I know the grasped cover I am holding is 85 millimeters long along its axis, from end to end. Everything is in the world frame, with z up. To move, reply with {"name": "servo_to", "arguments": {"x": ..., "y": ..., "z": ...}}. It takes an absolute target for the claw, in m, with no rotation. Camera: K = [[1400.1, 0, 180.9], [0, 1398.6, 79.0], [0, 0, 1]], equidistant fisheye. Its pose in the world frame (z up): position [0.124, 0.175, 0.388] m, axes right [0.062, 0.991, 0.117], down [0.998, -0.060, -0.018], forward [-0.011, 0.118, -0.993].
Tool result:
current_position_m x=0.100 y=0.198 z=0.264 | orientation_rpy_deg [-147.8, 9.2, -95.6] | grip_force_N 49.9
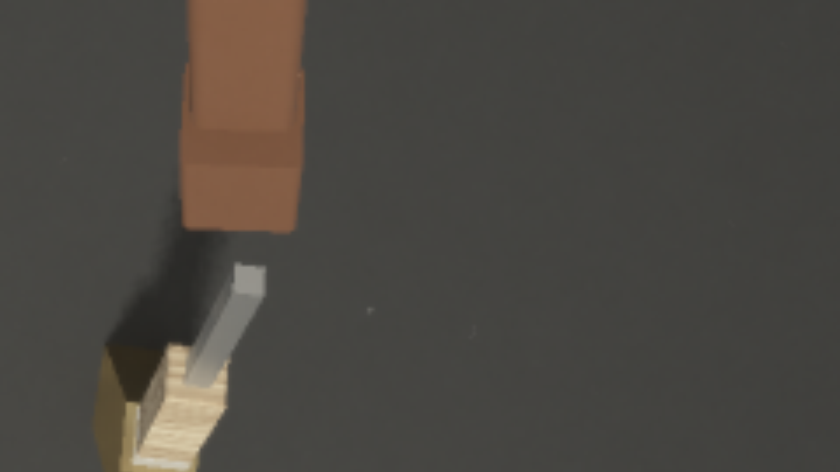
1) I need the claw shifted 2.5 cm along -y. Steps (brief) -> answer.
Now at x=0.100 y=0.198 z=0.264
Move by x=0.000 y=-0.025 z=0.000
x: 0.100 + 0.000 = 0.100
y: 0.198 - 0.025 = 0.173
z: 0.264 + 0.000 = 0.264
=> {"name": "servo_to", "arguments": {"x": 0.100, "y": 0.173, "z": 0.264}}

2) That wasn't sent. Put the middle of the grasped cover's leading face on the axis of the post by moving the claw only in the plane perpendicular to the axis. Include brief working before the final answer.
Now at x=0.100 y=0.198 z=0.264
Move by x=-0.007 y=0.015 z=-0.006
x: 0.100 - 0.007 = 0.093
y: 0.198 + 0.015 = 0.213
z: 0.264 - 0.006 = 0.258
=> {"name": "servo_to", "arguments": {"x": 0.093, "y": 0.213, "z": 0.258}}
